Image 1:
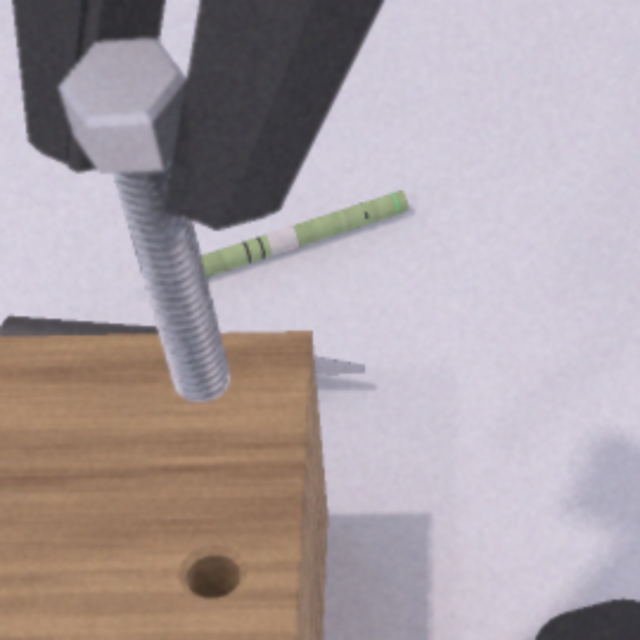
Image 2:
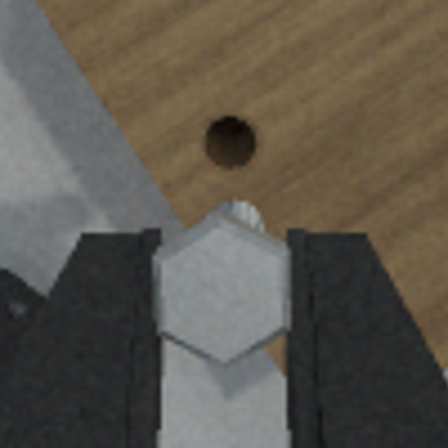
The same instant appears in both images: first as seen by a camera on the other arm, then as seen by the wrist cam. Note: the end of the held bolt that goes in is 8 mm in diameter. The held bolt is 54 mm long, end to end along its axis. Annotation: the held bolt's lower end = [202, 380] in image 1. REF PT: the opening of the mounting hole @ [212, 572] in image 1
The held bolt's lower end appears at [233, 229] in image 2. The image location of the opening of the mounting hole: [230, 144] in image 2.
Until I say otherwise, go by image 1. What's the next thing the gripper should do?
Swing the held bolt's rear end 4 deg right and 6 deg away from the camera, pivoting on its tip. Move the held bolt 3 mm left and 4 mm towards the camera. Then guide it straight in.
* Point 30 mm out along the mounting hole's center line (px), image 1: [188, 437]
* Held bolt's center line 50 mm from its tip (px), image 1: [127, 101]
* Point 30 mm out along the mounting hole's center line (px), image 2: [231, 182]
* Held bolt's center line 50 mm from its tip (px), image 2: [222, 289]
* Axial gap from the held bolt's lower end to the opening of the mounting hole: 36 mm
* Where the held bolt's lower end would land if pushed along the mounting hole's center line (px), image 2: [232, 175]
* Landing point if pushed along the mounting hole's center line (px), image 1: [230, 549]
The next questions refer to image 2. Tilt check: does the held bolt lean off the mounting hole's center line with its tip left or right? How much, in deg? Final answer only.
Right, 2 deg
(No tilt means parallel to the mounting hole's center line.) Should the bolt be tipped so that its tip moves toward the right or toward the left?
Its tip should move toward the left.
